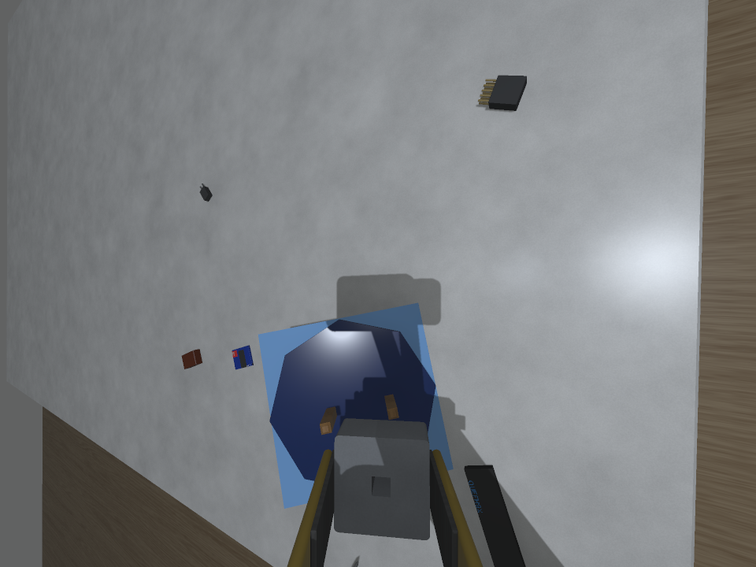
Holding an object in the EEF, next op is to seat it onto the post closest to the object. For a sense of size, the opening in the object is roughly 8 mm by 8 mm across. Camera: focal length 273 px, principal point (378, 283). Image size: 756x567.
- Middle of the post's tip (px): (393, 414)
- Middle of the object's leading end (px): (384, 462)
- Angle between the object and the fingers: 6°
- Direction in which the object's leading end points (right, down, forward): [0.10, 0.04, 0.99]
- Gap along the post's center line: 48.4 mm
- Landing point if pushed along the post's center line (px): (380, 422)
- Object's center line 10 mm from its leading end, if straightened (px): (385, 474)
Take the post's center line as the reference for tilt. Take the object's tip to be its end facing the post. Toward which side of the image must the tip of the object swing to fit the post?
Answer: Left
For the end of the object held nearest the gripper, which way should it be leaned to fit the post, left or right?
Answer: right
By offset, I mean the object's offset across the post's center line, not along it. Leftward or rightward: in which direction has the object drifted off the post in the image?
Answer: Leftward
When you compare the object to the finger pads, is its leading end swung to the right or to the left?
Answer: Right
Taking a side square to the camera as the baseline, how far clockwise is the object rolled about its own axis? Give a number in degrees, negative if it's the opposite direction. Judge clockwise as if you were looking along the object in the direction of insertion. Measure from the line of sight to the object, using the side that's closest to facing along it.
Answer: -7
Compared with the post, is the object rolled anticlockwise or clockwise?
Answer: Clockwise
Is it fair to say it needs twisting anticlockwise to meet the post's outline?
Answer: Yes
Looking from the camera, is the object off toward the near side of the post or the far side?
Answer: Far side
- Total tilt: 9°
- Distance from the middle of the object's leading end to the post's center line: 10.1 mm
